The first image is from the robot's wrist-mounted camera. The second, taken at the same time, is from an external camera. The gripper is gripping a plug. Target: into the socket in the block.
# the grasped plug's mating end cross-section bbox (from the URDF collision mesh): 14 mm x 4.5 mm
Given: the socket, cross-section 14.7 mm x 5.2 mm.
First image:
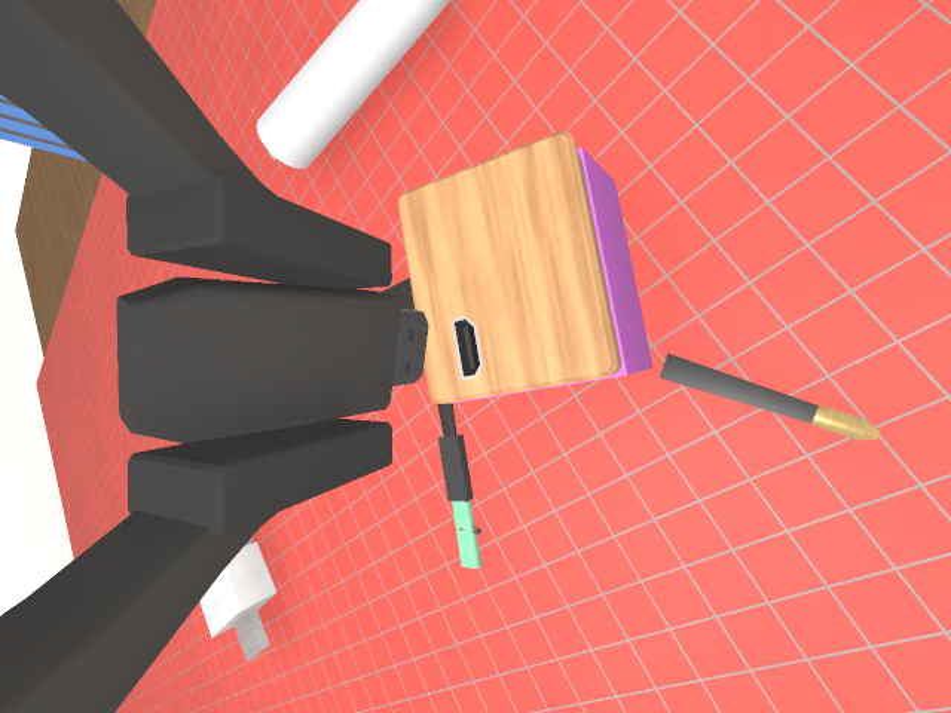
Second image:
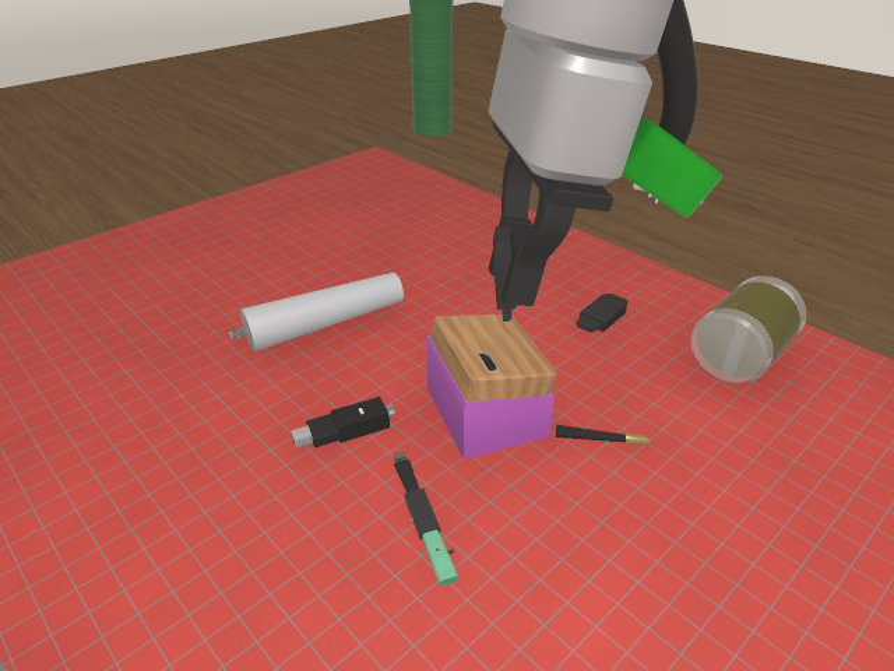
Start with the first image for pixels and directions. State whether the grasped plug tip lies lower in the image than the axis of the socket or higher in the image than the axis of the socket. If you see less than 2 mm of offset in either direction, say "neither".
neither

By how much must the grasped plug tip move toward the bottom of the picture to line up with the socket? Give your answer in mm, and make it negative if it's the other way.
-0.4

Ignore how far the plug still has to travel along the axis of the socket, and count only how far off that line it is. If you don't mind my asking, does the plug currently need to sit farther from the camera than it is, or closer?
farther

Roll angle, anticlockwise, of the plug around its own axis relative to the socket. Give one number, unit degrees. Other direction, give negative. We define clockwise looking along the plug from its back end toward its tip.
-23.9

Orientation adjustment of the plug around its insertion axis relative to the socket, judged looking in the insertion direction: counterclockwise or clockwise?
counterclockwise

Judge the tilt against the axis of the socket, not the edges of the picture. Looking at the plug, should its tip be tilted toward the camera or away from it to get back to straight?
away

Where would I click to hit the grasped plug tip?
[418, 347]

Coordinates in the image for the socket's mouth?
[467, 347]

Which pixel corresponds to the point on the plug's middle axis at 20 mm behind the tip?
[323, 353]

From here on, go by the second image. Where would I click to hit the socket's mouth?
[488, 361]

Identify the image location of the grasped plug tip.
[507, 313]

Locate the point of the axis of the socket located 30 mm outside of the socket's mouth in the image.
[501, 312]

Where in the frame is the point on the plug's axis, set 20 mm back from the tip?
[505, 279]

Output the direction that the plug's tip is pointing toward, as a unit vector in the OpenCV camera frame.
[0.11, 0.78, 0.61]

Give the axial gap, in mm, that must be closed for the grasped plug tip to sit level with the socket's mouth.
29.9 mm

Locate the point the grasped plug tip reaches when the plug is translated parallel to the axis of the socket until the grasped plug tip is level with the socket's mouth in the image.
[494, 362]

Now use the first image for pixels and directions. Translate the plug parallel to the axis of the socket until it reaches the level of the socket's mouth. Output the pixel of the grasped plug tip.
[478, 349]
